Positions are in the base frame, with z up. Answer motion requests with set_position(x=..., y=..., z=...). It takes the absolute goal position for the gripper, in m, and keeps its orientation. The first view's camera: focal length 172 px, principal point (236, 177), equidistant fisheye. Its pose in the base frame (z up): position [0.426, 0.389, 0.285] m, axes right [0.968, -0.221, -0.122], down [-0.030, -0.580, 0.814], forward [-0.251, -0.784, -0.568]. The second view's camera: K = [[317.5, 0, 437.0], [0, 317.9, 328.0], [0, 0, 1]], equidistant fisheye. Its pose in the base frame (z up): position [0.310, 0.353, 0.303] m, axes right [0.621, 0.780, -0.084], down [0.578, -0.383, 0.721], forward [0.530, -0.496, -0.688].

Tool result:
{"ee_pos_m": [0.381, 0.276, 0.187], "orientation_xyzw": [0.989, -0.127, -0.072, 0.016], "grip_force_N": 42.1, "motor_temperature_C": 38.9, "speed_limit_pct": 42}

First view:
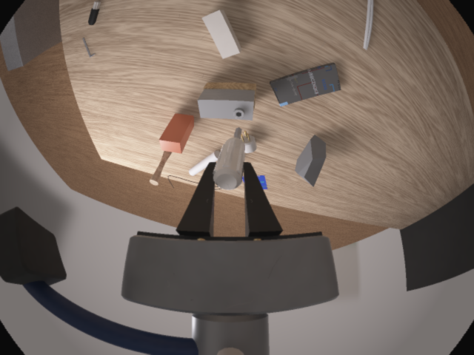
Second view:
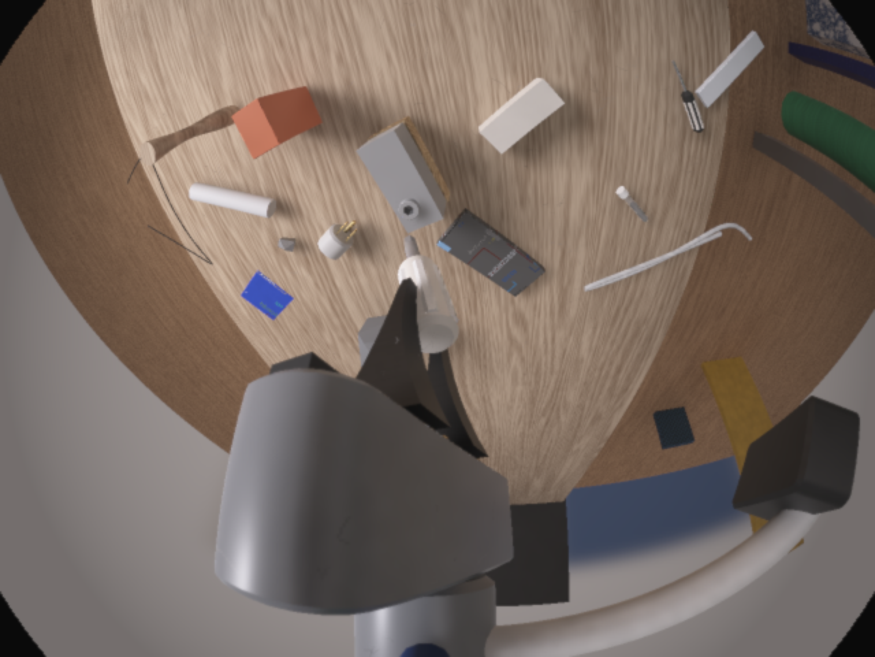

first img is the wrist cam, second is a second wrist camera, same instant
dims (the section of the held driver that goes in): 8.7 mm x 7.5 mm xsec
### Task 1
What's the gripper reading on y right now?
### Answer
0.276

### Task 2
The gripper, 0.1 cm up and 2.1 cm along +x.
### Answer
set_position(x=0.402, y=0.276, z=0.188)
